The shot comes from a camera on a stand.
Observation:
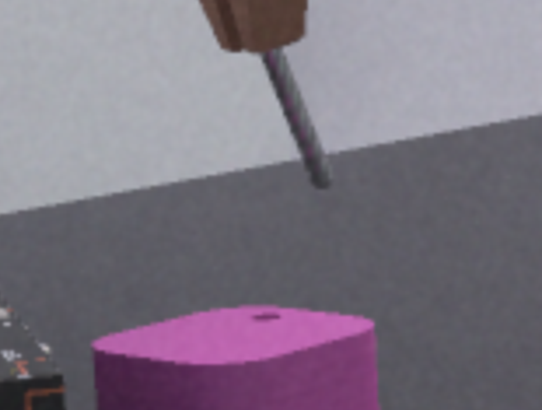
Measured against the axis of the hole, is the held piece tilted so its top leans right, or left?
Left
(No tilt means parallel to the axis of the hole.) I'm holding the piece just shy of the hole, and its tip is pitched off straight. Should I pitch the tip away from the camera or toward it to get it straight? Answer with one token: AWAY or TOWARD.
TOWARD
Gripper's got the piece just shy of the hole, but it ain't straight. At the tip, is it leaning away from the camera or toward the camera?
Away
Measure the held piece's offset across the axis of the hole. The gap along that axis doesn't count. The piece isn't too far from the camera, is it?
Yes, it is.
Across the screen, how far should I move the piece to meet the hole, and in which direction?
13 mm to the left
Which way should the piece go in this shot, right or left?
It should go left.
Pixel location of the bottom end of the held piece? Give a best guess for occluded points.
(326, 188)
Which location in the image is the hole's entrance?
(266, 317)
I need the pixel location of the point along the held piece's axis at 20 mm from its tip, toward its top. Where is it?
(292, 103)
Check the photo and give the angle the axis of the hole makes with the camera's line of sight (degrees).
79°
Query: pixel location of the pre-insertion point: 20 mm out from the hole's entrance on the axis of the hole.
(260, 211)
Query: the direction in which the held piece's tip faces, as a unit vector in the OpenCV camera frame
[0.35, 0.89, 0.28]
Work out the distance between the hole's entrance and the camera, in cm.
47.5 cm
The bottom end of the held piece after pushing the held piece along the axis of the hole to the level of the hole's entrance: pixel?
(330, 256)
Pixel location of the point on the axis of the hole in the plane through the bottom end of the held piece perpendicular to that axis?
(261, 239)
